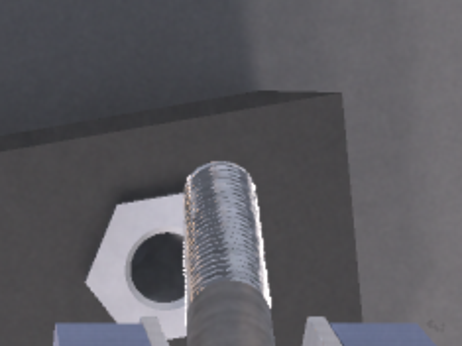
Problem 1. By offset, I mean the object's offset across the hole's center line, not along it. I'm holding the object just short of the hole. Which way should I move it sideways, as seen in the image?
Right.
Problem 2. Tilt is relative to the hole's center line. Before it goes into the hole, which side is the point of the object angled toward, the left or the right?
It's angled toward the right.
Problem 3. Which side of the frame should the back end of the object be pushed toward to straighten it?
Right
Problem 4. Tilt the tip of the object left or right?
Left
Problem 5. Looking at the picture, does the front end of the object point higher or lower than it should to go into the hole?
higher
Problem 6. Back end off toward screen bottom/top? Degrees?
Toward screen bottom, 18°
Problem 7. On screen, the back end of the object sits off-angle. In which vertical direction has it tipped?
Down
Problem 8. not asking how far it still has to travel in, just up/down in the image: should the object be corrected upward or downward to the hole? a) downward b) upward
a
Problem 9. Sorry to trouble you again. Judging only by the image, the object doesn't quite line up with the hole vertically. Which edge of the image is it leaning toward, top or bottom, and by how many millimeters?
Top, 10 mm
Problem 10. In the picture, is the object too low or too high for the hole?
It's too high in the picture.
